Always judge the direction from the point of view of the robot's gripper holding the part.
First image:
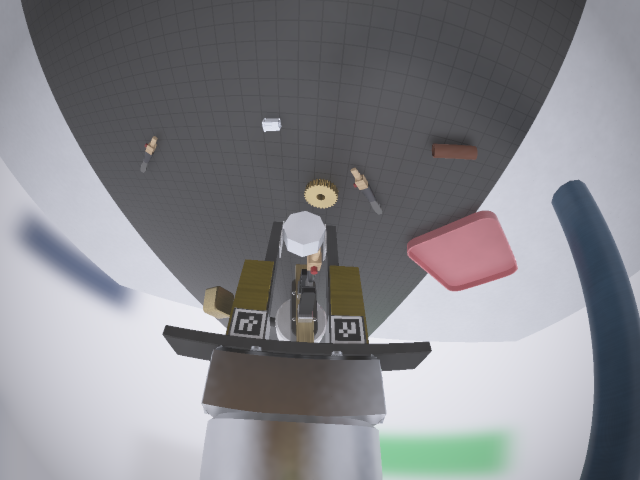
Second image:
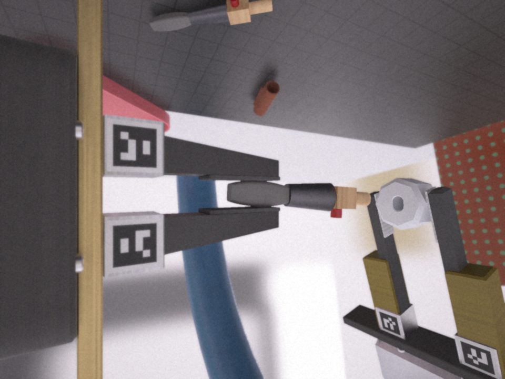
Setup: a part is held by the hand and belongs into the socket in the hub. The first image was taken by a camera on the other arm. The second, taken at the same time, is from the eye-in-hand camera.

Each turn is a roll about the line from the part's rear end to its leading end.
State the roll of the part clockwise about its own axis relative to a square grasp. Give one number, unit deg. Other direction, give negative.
0
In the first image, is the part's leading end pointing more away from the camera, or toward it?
Toward
